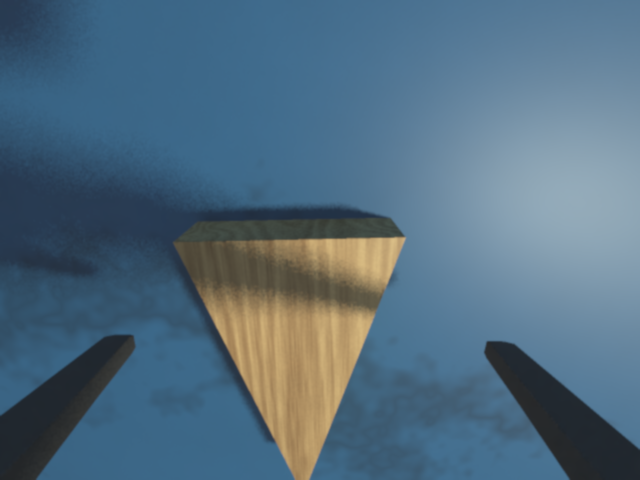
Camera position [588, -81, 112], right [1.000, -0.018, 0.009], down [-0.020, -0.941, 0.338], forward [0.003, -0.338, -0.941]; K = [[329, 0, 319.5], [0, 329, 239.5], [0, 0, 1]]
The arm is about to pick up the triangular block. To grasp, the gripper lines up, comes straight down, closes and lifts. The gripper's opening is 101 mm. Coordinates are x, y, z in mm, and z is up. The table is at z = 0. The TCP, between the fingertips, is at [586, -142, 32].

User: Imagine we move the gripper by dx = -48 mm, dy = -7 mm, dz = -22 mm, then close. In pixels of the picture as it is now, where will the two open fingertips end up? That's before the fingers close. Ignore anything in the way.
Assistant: [37, 321] and [320, 326]

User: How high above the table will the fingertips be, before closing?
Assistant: 10 mm

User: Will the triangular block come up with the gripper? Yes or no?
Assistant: No
